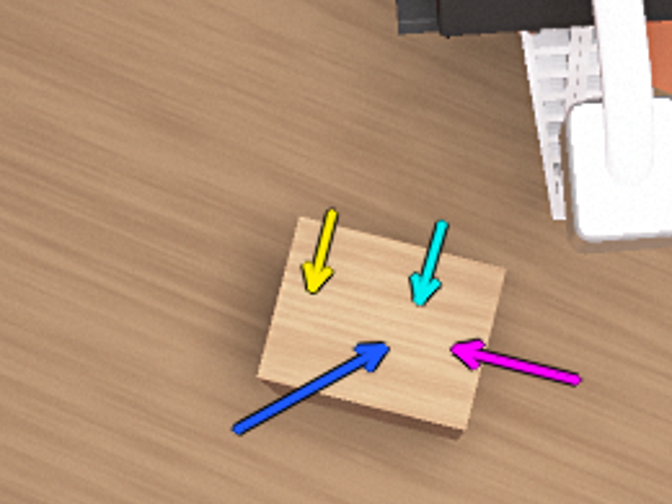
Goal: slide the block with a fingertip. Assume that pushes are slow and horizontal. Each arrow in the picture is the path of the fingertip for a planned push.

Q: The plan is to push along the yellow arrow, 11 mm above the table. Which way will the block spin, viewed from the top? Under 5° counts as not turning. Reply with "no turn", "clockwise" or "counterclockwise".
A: counterclockwise
